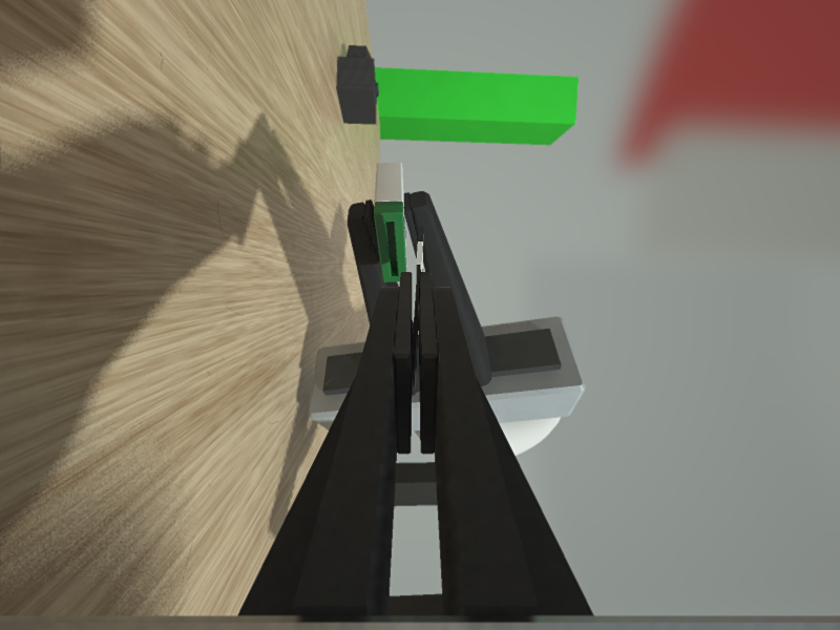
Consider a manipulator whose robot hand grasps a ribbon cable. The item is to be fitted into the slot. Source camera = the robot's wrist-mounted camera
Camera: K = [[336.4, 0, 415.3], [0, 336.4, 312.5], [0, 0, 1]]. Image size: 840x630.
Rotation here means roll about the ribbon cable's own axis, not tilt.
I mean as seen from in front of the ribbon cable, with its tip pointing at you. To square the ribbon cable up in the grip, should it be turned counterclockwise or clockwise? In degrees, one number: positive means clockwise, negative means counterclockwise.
0
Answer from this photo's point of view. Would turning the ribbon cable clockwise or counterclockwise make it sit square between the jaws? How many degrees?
0°
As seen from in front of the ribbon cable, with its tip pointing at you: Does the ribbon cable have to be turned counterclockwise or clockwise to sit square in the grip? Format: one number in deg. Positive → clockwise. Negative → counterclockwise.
0
